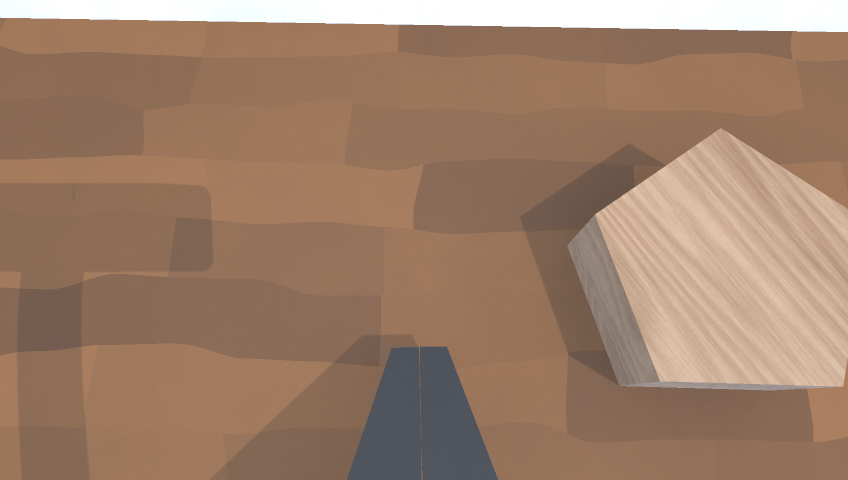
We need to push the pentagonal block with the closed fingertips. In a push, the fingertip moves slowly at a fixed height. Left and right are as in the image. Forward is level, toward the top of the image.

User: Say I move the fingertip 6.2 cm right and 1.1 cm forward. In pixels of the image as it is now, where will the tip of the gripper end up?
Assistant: (663, 315)

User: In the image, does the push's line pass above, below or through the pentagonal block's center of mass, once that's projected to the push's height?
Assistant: Below it

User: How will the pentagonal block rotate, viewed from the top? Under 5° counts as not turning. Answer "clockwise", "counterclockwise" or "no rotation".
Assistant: counterclockwise

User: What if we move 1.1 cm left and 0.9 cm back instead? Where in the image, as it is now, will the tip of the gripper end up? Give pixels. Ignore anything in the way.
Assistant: (375, 399)
